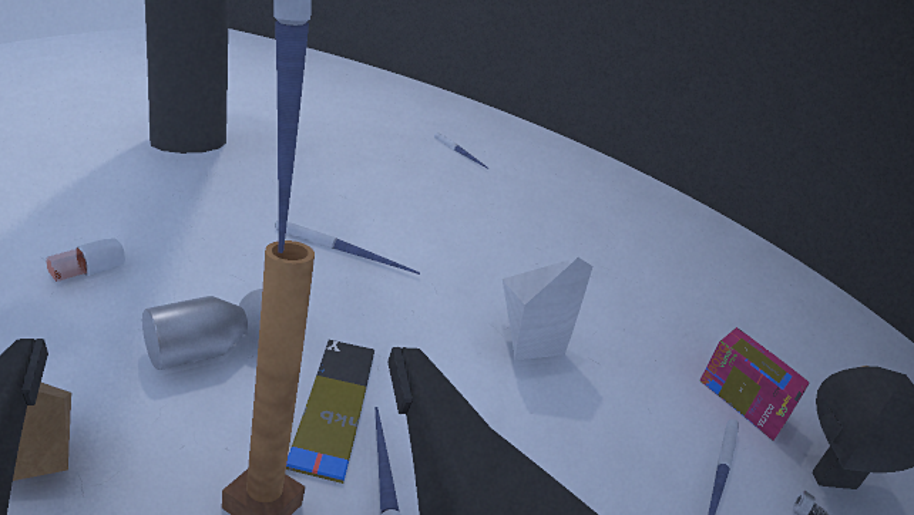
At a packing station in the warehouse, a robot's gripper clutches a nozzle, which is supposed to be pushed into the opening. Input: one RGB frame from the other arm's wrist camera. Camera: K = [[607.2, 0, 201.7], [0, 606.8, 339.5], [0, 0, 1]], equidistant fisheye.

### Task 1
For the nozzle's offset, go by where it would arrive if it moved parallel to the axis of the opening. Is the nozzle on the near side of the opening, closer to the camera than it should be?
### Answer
Yes
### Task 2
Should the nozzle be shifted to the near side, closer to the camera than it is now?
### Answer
No
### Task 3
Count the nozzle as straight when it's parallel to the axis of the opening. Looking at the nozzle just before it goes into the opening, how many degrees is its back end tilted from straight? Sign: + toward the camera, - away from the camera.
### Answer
+5°
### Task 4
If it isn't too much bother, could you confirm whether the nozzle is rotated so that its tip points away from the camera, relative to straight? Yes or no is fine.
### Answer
Yes
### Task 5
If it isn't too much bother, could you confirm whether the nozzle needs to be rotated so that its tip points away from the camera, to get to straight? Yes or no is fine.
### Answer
No
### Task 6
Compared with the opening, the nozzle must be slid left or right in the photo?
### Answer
Right
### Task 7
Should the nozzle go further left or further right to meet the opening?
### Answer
right
